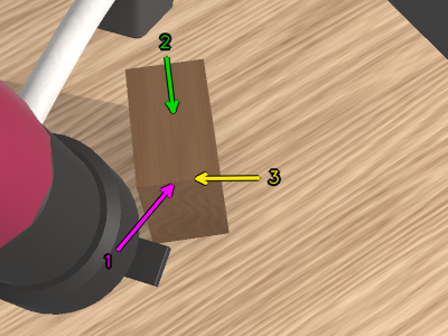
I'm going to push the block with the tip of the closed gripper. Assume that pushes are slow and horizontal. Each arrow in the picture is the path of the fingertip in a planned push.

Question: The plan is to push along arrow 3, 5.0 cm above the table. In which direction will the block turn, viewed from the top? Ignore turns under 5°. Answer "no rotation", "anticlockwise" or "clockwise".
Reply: clockwise
